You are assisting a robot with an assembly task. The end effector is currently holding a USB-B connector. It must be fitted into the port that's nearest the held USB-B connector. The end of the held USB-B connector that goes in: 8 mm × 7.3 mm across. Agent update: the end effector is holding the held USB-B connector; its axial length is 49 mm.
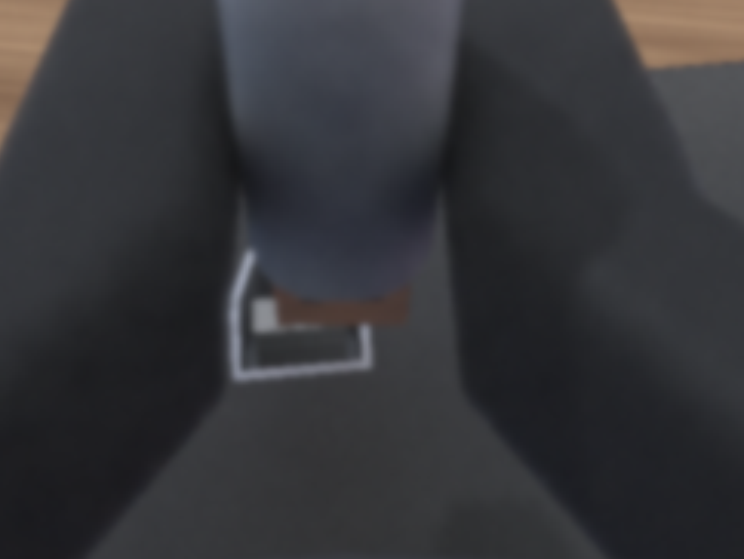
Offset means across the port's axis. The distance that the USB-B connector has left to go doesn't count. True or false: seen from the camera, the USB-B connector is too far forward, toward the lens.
True
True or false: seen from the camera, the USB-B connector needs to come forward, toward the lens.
False
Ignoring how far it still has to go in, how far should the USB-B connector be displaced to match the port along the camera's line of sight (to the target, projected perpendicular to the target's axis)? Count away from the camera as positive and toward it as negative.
+2 mm
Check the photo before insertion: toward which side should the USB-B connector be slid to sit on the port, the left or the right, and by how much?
The left, 3 mm
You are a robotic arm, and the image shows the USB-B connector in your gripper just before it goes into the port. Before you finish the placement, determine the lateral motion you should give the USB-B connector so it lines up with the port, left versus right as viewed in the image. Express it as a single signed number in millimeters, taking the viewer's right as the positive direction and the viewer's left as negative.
-3 mm
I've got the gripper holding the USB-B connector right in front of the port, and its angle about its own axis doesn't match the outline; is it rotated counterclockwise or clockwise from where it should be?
It's rotated 4° clockwise from where it should be.
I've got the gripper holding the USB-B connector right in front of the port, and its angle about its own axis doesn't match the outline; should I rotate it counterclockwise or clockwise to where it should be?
Rotate it 4° counterclockwise.
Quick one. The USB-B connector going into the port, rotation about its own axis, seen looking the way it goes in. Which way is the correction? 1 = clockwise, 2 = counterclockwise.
2
